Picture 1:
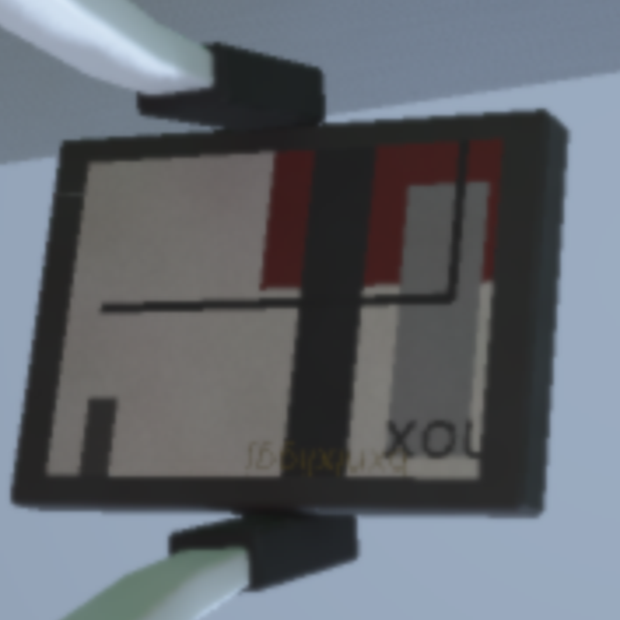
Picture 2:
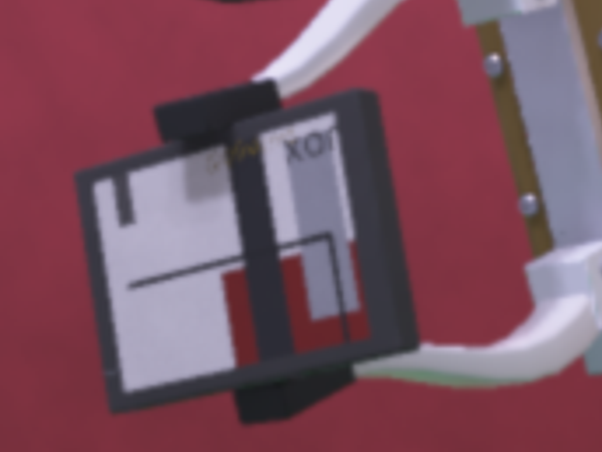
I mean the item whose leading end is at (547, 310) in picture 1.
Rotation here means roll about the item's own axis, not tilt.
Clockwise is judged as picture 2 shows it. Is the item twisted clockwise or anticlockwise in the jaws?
Clockwise

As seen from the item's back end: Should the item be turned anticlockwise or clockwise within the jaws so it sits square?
Clockwise

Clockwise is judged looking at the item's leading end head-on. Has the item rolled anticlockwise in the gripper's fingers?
No

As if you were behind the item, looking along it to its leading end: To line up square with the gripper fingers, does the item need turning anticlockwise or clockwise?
Clockwise
